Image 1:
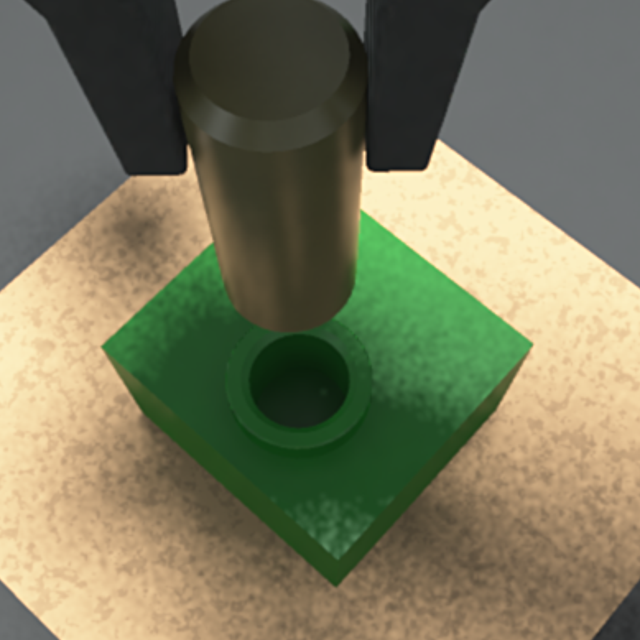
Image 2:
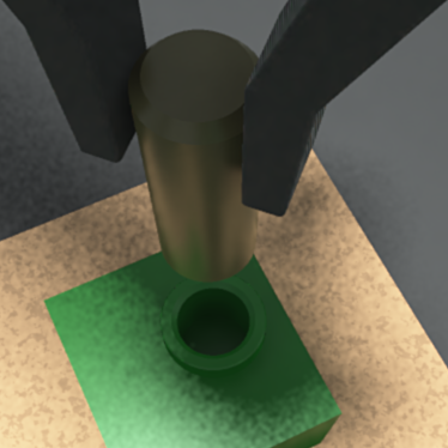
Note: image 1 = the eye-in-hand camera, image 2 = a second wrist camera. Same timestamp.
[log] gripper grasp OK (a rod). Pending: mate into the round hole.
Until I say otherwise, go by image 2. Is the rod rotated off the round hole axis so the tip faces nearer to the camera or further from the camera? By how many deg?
0°
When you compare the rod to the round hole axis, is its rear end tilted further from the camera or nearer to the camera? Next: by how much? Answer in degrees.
0°
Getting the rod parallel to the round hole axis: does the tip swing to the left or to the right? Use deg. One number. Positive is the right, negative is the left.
0
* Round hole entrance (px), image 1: (299, 377)
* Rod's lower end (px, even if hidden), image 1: (290, 278)
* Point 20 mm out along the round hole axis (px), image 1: (295, 333)
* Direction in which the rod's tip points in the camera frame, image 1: [0.00, 0.29, 0.96]
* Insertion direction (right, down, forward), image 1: [0.00, 0.29, 0.96]
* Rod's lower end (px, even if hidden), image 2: (208, 243)
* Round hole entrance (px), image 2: (213, 319)
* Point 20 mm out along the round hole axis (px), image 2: (211, 285)
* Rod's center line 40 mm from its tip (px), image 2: (199, 100)
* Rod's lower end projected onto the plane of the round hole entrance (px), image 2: (213, 319)
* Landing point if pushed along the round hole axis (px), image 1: (298, 377)
